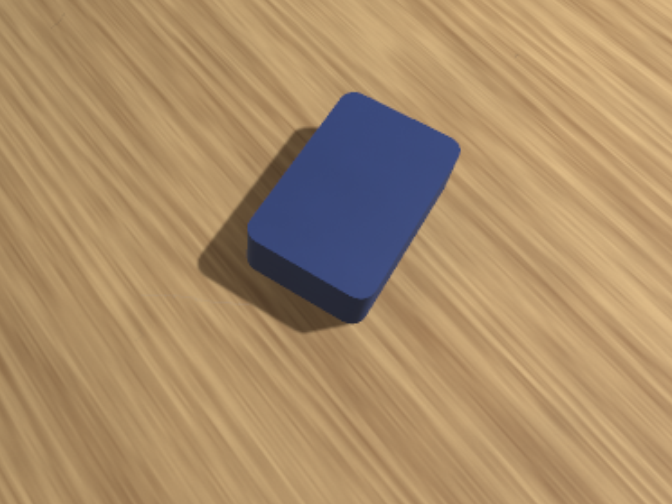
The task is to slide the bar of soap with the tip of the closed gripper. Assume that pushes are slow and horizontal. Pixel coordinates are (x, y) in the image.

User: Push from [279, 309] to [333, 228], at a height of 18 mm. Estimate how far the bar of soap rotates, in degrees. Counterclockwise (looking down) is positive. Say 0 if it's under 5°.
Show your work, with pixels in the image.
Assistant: In the image, it goes mostly up.
The center of mass is at [352, 203]. Projected to the push's height, it's at [354, 197].
The push's line passes through the center of mass.
Pushing up, through the center of mass, slides it with almost no turn.
Answer: 0
